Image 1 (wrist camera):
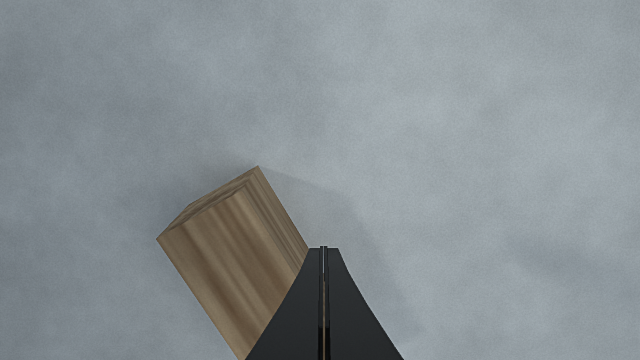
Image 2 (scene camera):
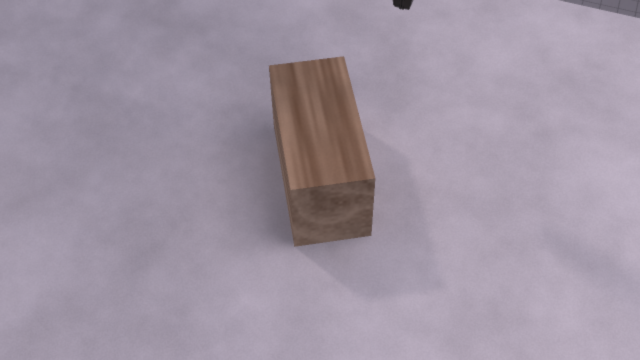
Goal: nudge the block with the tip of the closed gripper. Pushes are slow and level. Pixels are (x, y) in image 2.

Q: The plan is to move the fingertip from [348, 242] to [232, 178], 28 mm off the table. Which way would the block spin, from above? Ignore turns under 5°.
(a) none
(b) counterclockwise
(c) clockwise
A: c
